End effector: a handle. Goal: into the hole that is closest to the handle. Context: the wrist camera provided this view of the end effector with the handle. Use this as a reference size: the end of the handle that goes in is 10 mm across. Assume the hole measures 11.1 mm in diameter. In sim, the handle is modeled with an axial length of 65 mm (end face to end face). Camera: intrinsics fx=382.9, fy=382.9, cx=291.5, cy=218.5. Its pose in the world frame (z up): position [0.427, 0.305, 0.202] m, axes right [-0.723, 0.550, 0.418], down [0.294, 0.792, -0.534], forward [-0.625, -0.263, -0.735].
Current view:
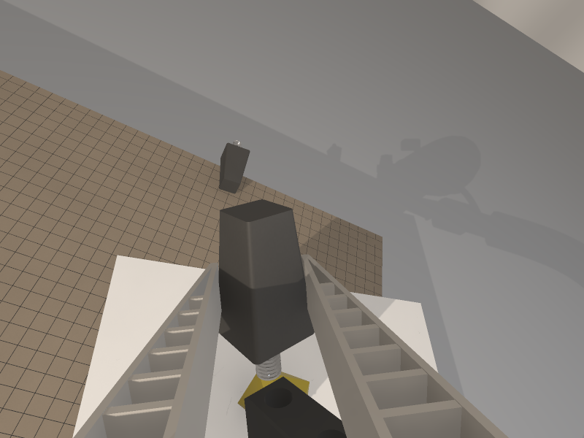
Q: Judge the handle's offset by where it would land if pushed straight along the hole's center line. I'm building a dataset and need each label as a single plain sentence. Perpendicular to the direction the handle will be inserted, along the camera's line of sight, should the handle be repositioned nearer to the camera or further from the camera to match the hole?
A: It should be repositioned nearer to the camera.
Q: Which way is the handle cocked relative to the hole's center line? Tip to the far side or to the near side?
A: far side
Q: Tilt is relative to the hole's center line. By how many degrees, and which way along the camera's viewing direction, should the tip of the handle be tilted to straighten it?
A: 5° toward the camera
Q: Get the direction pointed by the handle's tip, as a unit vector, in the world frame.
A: [0.04, 0.69, -0.72]
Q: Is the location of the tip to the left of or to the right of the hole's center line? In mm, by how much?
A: left, 2.9 mm
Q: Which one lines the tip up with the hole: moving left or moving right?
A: right
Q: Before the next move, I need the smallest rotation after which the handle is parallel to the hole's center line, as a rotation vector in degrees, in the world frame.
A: [4, -2, -2]
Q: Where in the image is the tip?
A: (268, 372)
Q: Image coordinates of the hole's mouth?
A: (278, 397)
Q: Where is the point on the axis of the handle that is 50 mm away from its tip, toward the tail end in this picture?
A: (259, 252)
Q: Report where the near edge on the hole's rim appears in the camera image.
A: (279, 407)
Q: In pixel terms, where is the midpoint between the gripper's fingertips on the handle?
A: (261, 279)
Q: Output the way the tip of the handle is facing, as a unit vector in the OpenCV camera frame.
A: [0.05, 0.95, 0.32]
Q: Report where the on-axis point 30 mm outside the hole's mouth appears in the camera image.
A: (273, 327)
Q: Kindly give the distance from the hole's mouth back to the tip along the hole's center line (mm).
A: 9.5 mm
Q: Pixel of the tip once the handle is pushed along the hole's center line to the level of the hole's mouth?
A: (270, 393)
